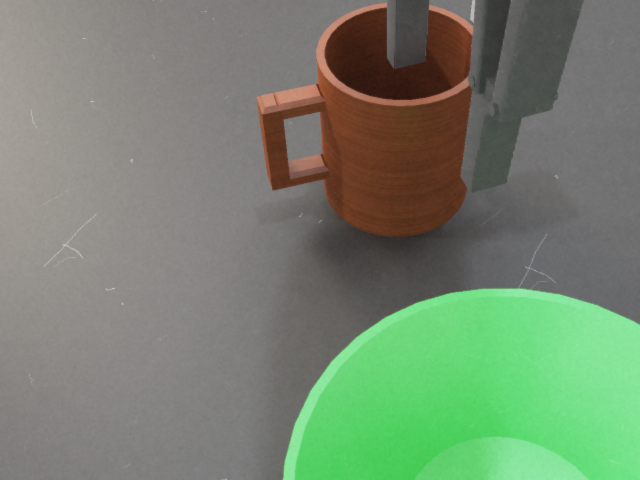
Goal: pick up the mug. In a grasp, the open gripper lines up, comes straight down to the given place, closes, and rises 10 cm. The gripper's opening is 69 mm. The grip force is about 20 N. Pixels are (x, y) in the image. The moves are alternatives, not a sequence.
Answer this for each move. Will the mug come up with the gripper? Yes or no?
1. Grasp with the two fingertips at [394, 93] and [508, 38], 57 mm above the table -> Yes
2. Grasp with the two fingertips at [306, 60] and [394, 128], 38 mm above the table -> Yes
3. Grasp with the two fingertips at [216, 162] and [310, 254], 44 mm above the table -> No
